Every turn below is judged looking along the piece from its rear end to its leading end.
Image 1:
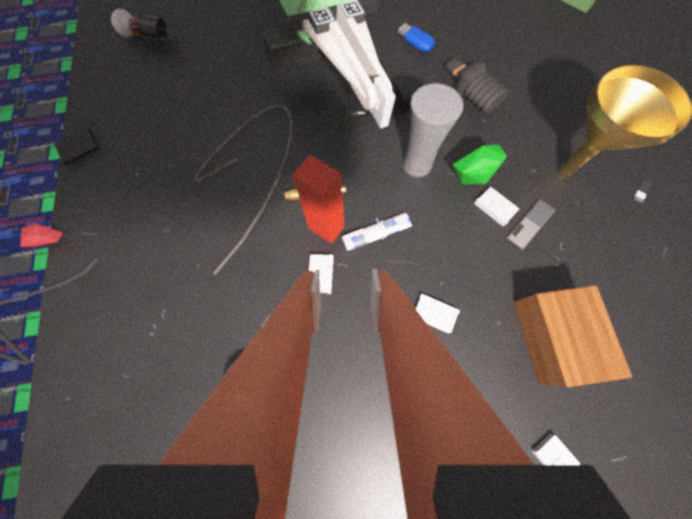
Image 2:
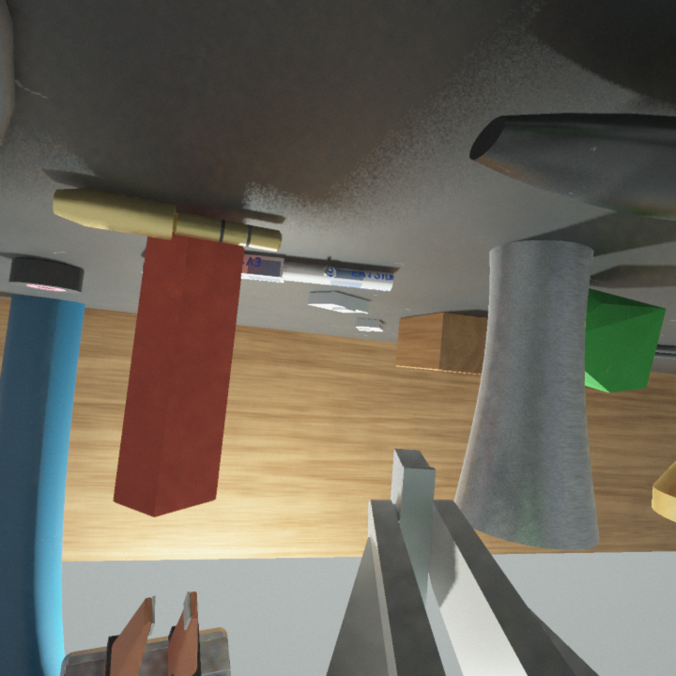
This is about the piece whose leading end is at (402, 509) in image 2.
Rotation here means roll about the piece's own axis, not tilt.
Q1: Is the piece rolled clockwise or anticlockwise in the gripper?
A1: clockwise

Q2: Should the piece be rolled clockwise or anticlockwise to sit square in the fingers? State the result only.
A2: anticlockwise
